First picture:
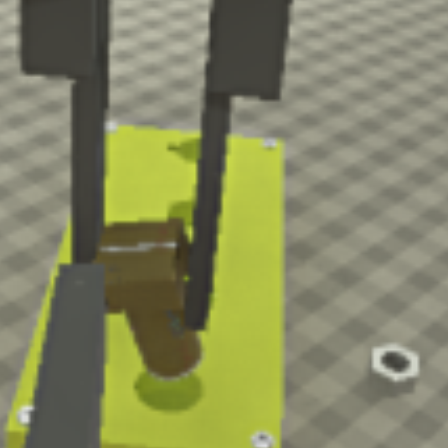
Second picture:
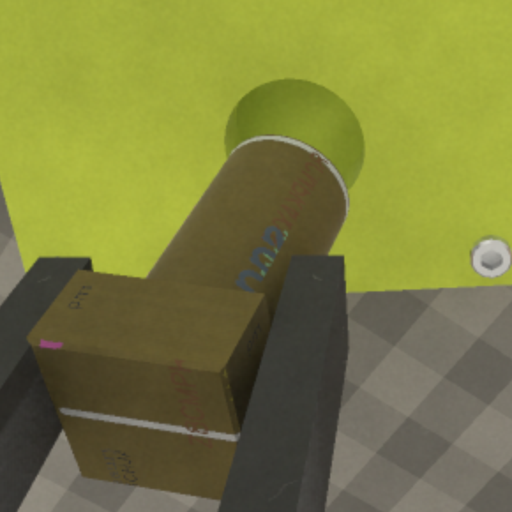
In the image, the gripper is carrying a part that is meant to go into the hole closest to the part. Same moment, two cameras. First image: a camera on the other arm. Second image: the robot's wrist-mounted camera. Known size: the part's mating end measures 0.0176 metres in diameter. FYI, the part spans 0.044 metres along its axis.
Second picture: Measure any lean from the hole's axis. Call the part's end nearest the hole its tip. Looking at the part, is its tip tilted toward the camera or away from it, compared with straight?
toward
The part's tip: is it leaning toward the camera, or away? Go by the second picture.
toward
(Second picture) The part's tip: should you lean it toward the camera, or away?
away
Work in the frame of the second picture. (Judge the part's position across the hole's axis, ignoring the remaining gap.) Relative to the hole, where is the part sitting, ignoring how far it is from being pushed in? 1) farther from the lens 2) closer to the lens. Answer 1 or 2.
1
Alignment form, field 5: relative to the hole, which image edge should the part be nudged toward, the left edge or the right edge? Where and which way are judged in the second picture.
Left edge
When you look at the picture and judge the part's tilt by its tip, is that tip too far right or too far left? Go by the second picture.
The tip is too far right.
